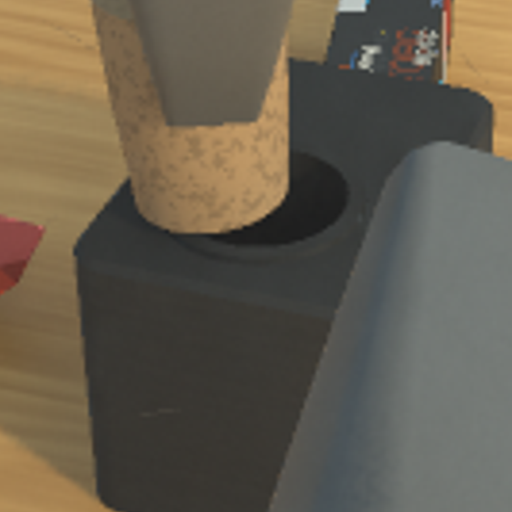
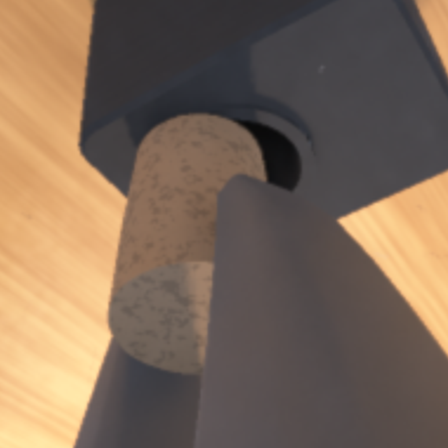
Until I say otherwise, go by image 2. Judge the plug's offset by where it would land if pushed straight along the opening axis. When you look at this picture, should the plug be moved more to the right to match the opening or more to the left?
right
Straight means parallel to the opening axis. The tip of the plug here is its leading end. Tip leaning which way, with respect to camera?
Away from the camera.
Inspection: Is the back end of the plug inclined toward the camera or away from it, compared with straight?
The back end is inclined 2.8° toward the camera.
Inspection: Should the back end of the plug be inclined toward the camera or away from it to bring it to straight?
The back end should be inclined 2.8° away from the camera.
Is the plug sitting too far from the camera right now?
No
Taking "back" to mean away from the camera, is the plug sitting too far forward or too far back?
too far forward
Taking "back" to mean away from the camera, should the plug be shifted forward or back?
back
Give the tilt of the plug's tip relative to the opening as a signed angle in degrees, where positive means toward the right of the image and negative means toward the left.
+2.1°
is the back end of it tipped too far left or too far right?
left
